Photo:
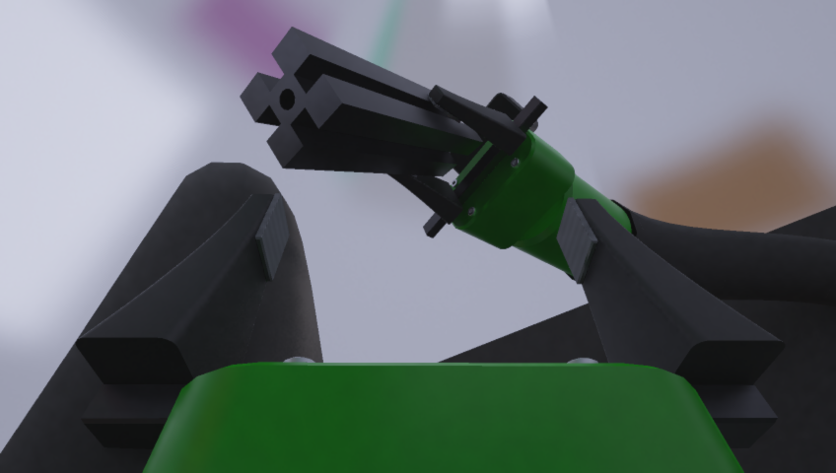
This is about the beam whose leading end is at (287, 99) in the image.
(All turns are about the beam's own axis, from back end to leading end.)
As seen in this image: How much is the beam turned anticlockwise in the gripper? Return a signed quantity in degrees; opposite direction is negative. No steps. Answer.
-11
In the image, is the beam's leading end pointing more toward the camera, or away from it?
toward
